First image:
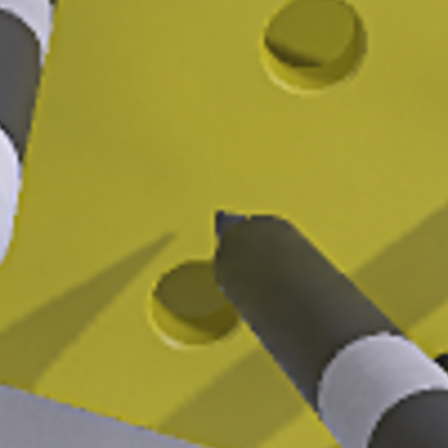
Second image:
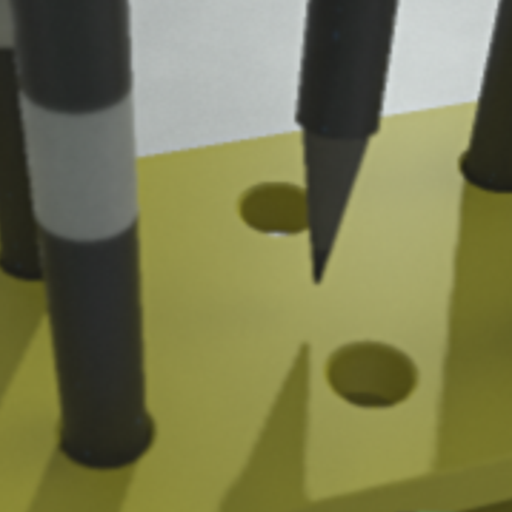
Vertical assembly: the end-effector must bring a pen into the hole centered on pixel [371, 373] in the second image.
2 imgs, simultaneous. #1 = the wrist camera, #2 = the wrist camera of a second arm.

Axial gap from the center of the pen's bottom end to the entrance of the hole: 4.1 mm
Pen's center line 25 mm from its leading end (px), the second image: (345, 60)
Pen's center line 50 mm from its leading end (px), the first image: (355, 368)
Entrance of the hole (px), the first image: (197, 306)
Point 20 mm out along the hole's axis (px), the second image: (395, 229)
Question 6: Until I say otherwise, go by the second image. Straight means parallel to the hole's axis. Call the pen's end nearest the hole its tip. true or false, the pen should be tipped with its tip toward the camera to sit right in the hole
false
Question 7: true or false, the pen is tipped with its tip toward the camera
true
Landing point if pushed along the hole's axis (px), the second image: (314, 309)
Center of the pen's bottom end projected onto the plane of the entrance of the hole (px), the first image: (217, 200)
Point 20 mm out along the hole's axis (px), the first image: (202, 393)
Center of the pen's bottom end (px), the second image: (316, 282)
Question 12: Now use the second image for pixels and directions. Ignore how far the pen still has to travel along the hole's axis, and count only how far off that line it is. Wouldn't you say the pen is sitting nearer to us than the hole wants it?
No
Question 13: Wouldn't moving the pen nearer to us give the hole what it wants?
Yes
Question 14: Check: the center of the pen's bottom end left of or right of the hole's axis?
Left
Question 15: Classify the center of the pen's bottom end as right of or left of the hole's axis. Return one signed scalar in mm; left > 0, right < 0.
7.6
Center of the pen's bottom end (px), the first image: (219, 215)
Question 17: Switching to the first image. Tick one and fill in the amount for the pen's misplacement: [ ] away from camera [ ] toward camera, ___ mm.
Toward camera, 11.9 mm
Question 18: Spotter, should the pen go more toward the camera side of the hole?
No
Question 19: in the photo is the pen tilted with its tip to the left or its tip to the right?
left
